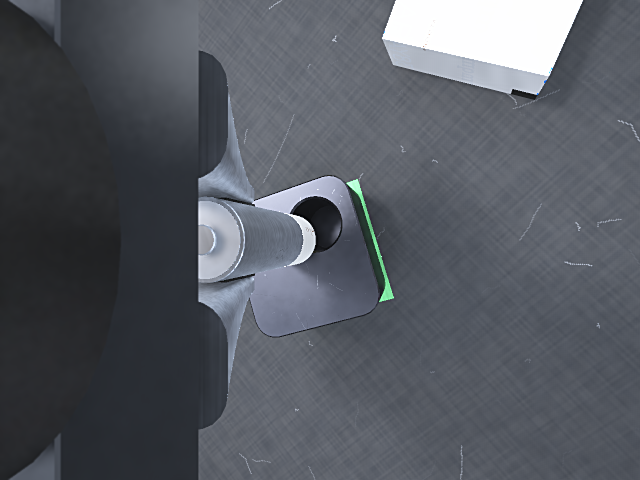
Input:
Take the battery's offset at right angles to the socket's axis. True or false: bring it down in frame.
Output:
False
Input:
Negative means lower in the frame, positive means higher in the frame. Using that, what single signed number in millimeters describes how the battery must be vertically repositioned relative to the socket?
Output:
+7.4 mm
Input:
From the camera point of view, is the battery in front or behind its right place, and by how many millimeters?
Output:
Behind, 7.8 mm
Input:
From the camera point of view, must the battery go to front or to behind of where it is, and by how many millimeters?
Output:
To front, 7.8 mm
